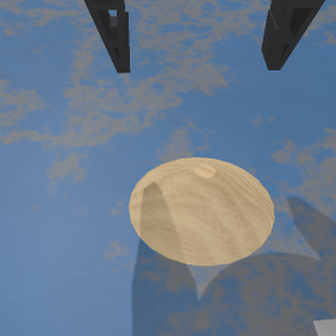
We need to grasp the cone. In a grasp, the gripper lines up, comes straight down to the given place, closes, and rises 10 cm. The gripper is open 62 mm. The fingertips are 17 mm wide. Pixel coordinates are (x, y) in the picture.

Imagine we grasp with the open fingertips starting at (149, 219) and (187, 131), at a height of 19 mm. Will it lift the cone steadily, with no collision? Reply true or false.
false
